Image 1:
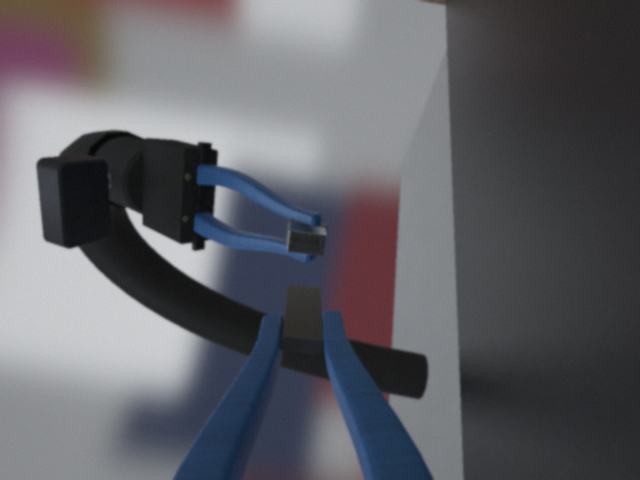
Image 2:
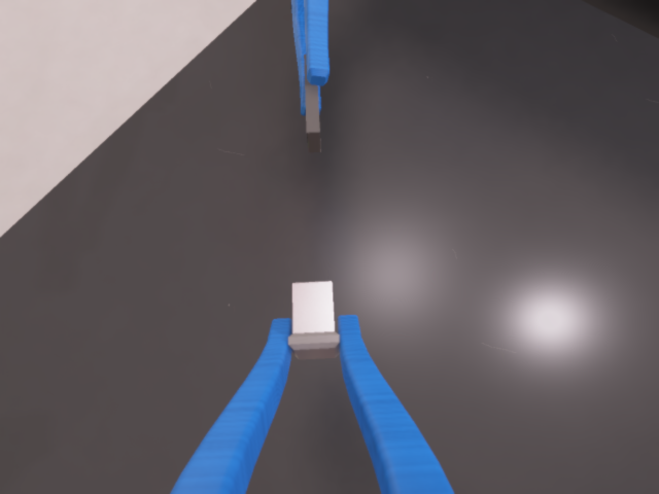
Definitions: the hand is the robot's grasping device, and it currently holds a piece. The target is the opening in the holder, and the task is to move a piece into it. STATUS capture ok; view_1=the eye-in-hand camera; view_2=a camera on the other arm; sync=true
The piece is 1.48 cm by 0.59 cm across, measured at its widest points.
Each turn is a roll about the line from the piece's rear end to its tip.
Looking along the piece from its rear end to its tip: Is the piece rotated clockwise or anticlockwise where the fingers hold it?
clockwise
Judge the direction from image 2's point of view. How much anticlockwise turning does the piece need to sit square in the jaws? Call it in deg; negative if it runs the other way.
-12
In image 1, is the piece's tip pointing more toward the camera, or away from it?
away
